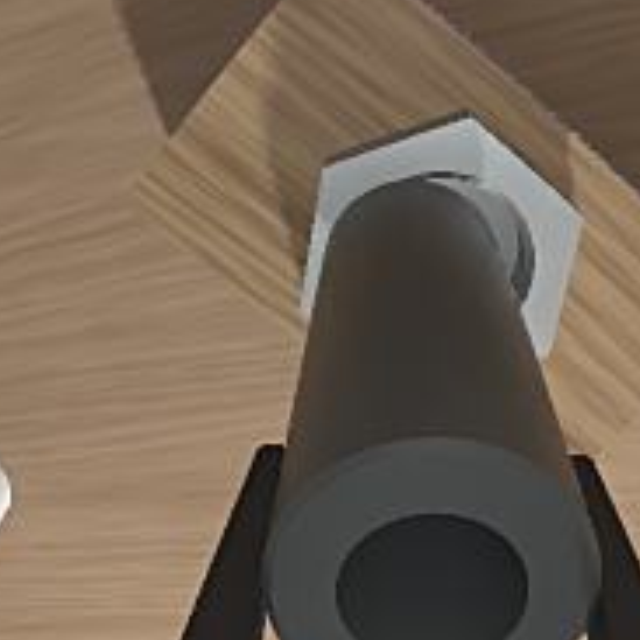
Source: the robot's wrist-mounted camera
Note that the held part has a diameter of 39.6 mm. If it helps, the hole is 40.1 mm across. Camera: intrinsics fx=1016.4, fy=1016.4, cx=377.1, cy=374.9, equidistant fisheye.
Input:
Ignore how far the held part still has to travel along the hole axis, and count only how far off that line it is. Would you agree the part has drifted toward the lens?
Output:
Yes
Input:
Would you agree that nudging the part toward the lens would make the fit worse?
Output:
Yes
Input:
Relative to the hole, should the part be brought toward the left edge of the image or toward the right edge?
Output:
It should be brought toward the right edge.
